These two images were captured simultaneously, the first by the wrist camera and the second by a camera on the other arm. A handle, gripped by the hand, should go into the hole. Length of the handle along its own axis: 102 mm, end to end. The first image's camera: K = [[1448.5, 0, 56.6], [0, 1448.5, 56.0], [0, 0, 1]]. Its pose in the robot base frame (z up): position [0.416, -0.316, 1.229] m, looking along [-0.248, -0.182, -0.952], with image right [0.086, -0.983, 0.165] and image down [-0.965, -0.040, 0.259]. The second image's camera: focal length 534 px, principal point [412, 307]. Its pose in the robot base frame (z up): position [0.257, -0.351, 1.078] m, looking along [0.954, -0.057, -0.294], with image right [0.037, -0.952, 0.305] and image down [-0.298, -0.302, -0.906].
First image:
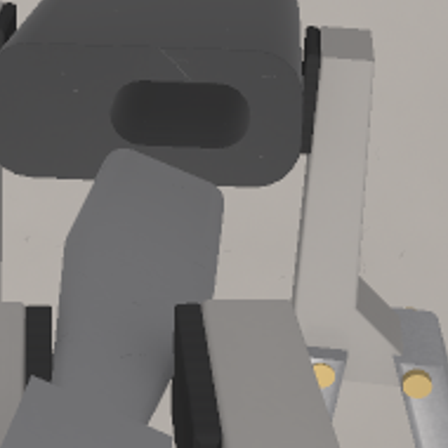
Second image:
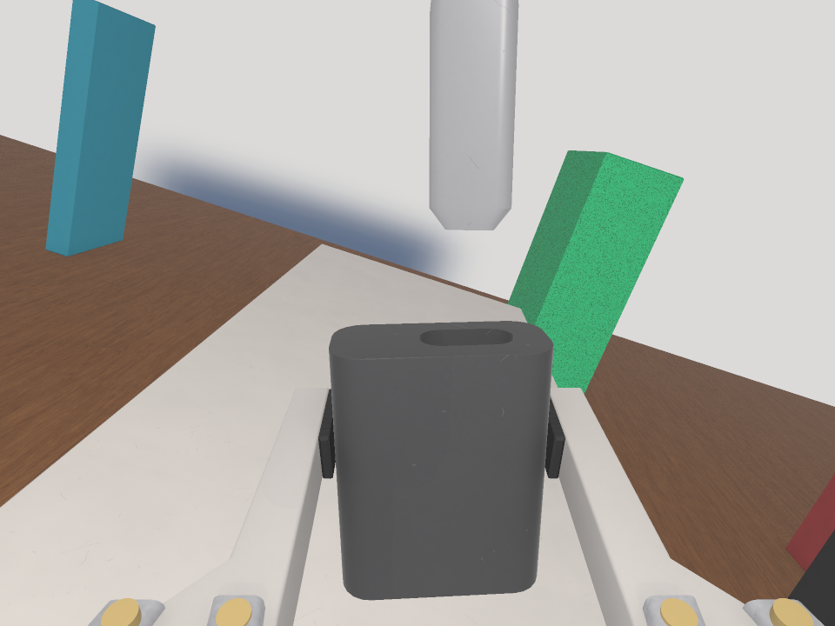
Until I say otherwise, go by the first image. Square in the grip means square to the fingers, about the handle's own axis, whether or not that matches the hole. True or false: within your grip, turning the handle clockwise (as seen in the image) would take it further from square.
True
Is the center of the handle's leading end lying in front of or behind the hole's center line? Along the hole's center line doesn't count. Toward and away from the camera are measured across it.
behind
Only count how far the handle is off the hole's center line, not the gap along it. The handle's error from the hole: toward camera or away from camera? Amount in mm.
Away from camera, 1.9 mm.
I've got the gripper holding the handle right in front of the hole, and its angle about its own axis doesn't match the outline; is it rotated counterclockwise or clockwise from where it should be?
It's rotated 21.1° clockwise from where it should be.
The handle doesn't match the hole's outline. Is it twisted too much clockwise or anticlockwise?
clockwise
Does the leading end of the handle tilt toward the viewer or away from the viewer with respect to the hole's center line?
away
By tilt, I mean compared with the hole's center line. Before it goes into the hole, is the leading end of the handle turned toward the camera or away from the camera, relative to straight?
away
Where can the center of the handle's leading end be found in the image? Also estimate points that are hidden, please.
[165, 178]
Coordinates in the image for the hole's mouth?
[179, 114]
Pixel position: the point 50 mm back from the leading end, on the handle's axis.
[126, 309]
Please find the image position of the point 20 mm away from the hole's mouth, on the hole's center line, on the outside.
[168, 158]
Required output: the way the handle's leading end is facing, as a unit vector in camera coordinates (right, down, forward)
[0.14, -0.15, 0.98]
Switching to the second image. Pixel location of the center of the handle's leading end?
[469, 229]
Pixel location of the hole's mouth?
[466, 336]
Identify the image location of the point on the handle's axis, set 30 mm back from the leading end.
[472, 58]
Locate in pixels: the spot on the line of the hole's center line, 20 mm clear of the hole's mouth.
[468, 239]
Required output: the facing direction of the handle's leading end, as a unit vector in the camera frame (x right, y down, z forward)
[0.00, 0.98, 0.22]
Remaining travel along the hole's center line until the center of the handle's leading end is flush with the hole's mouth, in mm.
22.3 mm
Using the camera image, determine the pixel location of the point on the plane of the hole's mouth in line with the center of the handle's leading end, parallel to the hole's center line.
[466, 340]
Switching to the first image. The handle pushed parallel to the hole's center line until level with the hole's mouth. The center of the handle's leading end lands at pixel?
[178, 127]
